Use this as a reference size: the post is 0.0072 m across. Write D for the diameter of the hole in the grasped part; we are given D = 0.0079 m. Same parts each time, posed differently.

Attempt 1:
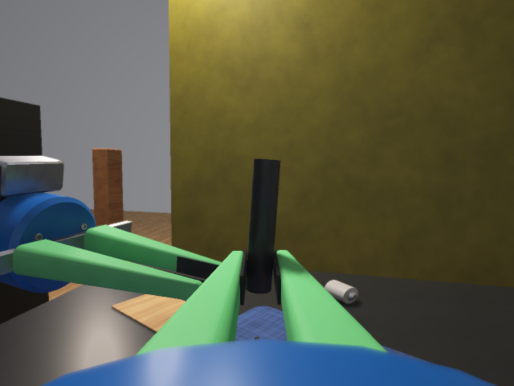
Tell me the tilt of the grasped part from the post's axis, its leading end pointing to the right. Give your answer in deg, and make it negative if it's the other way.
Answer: -3.2

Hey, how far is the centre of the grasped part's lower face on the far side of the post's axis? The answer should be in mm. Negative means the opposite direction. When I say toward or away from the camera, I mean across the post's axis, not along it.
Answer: 0.1

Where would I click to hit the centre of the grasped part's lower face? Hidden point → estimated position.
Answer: (258, 289)

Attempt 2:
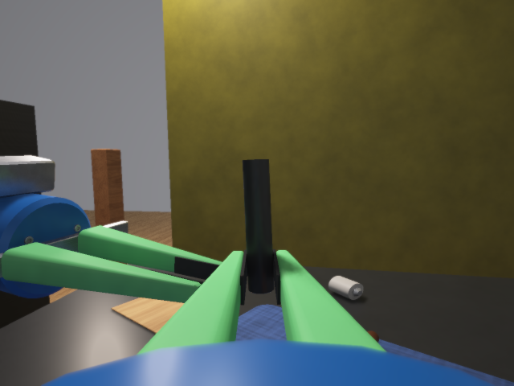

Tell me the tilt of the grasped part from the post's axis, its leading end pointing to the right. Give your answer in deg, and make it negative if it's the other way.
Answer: 1.6

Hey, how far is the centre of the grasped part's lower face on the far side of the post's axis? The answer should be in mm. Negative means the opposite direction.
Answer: 9.5

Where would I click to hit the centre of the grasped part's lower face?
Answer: (261, 289)

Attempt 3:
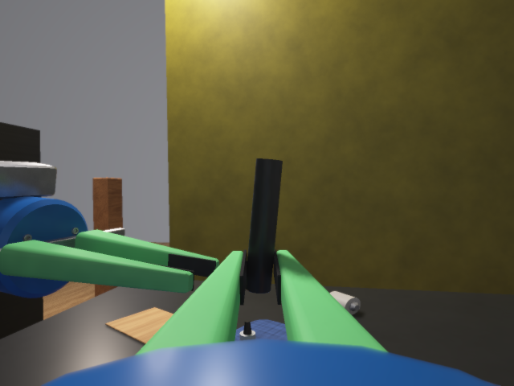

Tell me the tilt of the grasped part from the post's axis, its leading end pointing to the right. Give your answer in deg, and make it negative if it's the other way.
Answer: -6.2

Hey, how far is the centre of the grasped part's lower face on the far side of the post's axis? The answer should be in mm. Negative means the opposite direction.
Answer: 4.0

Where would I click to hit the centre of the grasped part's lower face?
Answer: (257, 289)

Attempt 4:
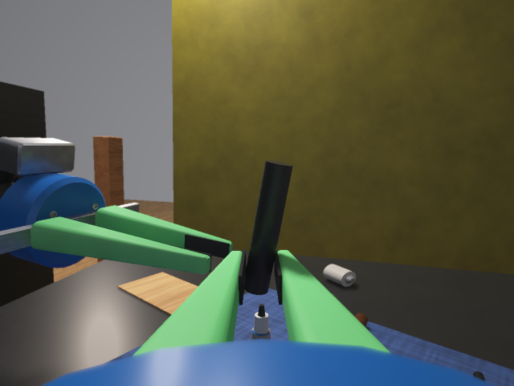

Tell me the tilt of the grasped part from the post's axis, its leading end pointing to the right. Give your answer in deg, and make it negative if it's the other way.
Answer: -8.8

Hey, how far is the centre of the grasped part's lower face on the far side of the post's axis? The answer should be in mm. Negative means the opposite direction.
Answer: -11.0

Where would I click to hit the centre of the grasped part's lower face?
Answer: (255, 288)

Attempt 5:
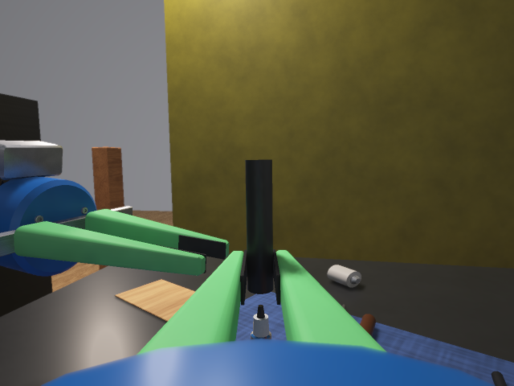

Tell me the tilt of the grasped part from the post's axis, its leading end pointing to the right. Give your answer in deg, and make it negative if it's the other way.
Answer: 0.0

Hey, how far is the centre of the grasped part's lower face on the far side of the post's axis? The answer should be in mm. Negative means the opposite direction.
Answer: 0.0

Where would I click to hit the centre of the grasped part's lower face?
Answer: (260, 289)

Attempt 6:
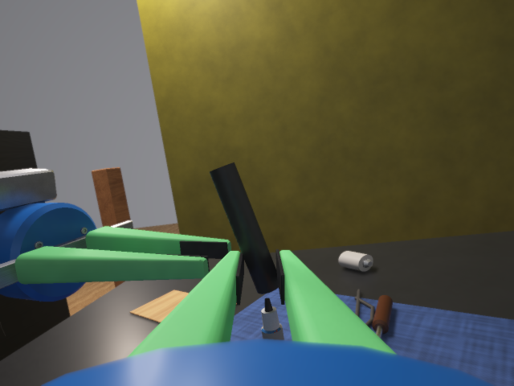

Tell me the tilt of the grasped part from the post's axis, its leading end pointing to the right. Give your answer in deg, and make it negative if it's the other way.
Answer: 12.1

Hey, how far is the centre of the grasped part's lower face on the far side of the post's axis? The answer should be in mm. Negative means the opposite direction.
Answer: 2.4

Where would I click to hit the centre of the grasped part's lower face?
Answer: (269, 287)
